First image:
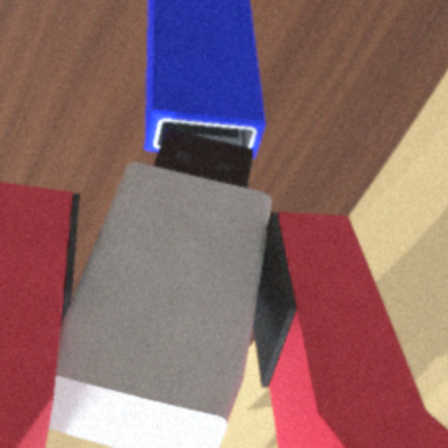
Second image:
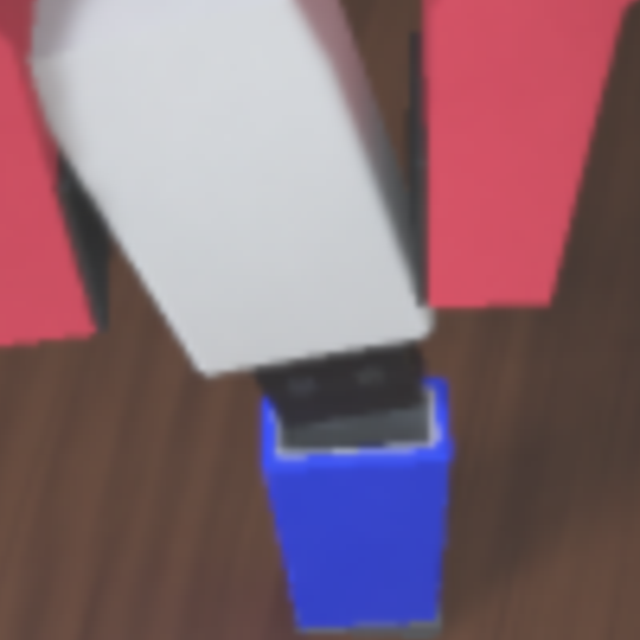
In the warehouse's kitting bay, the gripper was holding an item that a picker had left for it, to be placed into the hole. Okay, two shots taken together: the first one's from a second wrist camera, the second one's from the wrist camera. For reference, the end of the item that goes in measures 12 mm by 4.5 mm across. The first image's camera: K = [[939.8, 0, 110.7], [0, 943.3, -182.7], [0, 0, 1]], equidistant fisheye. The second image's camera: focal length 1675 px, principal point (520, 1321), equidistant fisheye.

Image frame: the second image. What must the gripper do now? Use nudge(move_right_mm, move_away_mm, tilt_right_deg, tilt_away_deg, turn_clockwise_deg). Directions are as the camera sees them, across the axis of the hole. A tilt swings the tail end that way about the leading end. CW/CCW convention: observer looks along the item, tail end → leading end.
nudge(0.0, -0.9, 12, -11, 0)
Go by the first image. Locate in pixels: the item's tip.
(207, 151)
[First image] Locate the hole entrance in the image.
(204, 138)
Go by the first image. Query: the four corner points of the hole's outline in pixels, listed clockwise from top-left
(162, 120), (254, 129), (246, 154), (156, 146)
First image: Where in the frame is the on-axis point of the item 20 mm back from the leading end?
(182, 244)
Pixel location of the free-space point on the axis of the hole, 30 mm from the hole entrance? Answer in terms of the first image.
(212, 322)
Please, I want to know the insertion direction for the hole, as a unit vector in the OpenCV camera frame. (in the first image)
[0.04, -0.43, 0.90]
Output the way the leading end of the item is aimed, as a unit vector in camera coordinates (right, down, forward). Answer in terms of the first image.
[0.23, -0.22, 0.95]
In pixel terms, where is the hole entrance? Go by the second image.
(355, 421)
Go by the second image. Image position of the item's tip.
(353, 396)
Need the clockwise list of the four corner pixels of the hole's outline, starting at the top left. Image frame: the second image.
(278, 399), (429, 390), (432, 444), (279, 453)
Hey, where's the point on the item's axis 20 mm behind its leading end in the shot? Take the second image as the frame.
(285, 251)
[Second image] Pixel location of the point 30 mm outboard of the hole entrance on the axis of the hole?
(344, 254)
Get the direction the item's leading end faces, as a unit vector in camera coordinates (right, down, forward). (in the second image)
[0.15, 0.04, 0.99]
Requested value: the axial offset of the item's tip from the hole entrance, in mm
3.3 mm
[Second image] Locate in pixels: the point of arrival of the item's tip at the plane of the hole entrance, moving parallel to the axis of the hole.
(354, 411)
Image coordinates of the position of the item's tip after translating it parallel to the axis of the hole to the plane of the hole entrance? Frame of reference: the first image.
(206, 133)
